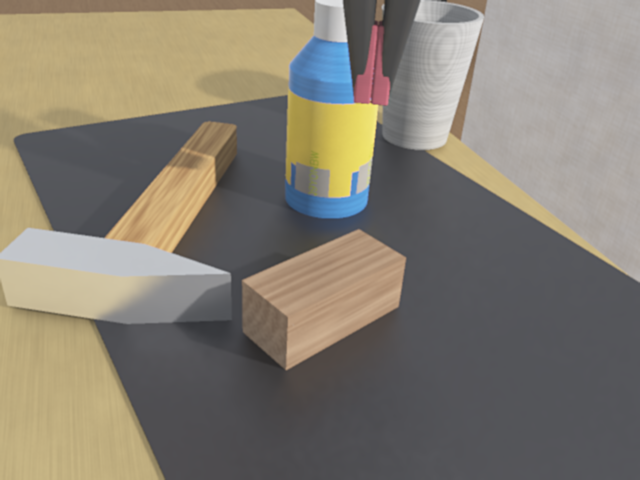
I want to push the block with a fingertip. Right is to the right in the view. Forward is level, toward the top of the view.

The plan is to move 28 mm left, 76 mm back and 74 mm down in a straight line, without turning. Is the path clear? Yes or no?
No
